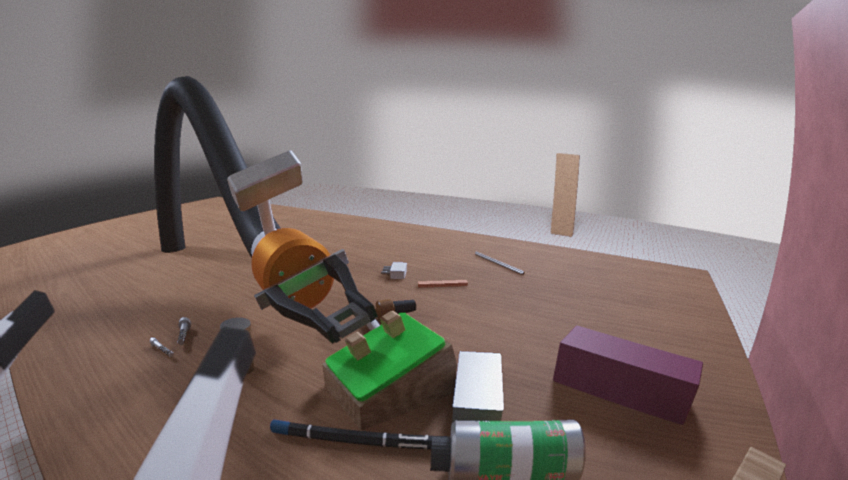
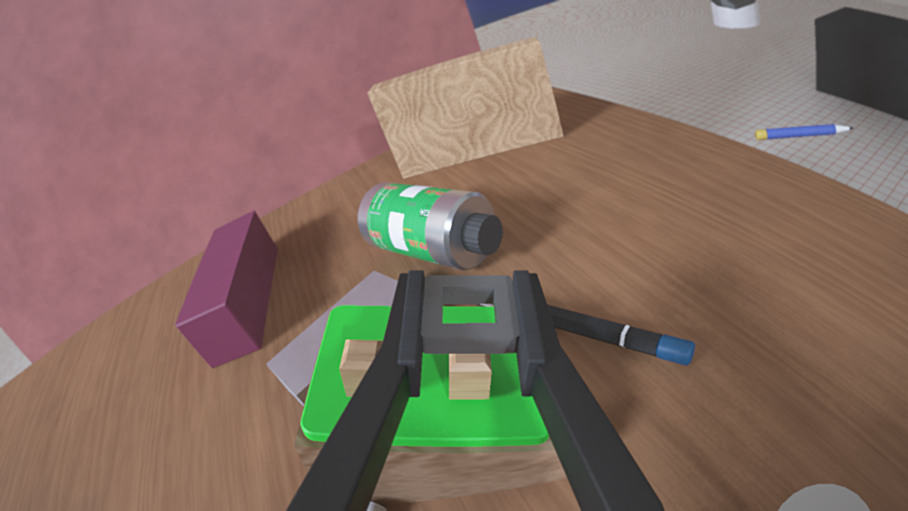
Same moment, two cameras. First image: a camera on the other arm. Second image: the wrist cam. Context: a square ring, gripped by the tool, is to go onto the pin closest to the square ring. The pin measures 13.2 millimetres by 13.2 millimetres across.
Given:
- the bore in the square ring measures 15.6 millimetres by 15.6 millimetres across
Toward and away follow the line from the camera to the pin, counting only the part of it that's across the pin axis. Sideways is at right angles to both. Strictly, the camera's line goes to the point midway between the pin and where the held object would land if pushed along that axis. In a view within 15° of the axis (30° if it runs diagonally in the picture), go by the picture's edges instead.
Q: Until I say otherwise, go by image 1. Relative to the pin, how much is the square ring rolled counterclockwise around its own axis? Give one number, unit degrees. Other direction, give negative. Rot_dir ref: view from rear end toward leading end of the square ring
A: 0

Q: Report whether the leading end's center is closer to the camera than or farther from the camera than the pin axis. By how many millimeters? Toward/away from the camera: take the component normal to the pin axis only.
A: farther, 0.5 mm

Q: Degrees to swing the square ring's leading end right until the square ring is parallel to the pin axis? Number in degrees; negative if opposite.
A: 0

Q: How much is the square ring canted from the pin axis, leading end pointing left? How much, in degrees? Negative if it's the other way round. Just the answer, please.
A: 0

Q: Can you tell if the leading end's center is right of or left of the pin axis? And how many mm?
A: right, 0.6 mm

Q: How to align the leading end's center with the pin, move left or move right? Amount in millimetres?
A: left, 0.6 mm
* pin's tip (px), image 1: (354, 337)
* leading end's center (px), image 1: (348, 323)
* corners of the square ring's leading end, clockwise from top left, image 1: (327, 325), (355, 308), (371, 321), (341, 339)
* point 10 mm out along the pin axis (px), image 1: (349, 327)
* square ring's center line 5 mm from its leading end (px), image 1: (346, 318)
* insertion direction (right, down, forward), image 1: [0.24, 0.87, 0.43]
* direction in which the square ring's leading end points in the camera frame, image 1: [0.24, 0.87, 0.43]
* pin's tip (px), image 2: (469, 351)
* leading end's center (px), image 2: (468, 321)
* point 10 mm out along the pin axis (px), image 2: (470, 329)
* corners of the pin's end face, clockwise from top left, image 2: (455, 341), (483, 341), (485, 362), (455, 362)
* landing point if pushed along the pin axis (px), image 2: (467, 352)
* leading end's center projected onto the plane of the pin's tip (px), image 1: (354, 336)
